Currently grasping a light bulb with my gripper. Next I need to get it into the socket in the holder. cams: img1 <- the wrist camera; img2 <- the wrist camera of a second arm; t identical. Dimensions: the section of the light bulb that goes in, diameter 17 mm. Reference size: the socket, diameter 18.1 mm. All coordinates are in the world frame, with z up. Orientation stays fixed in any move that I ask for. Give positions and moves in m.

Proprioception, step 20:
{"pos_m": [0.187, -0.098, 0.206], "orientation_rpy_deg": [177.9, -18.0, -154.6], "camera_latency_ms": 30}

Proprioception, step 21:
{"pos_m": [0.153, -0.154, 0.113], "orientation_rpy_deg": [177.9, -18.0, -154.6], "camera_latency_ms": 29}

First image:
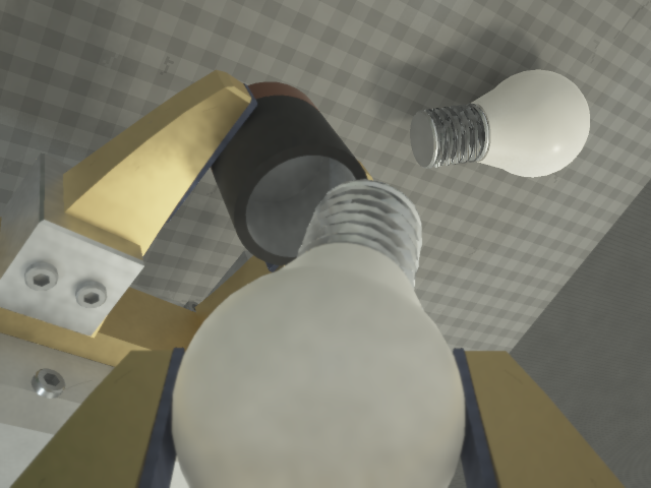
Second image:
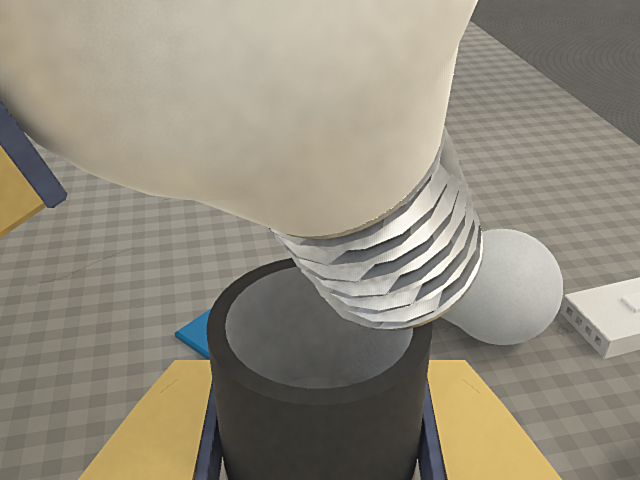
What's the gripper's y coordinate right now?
-0.154 m
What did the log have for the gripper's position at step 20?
[0.187, -0.098, 0.206]
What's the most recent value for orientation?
[177.9, -18.0, -154.6]
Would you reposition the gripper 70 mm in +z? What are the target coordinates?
[0.153, -0.154, 0.183]
